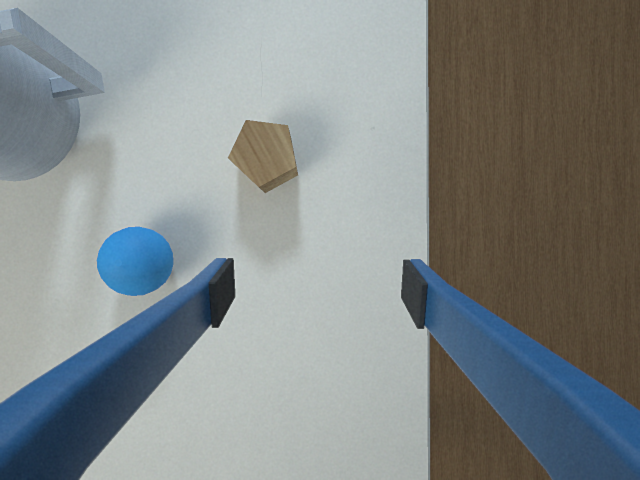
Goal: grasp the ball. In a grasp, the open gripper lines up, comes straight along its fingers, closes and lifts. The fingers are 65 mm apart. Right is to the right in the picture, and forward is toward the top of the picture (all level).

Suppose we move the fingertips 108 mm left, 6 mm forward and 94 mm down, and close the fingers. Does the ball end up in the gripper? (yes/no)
yes

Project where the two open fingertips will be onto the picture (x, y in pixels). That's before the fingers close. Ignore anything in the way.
(98, 255) and (200, 255)

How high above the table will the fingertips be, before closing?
6 mm

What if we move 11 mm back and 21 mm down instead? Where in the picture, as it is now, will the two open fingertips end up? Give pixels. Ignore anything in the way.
(245, 296) and (391, 297)

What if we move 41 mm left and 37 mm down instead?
(168, 270) and (302, 271)

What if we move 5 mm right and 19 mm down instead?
(256, 273) and (403, 274)

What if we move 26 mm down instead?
(247, 272) and (389, 273)
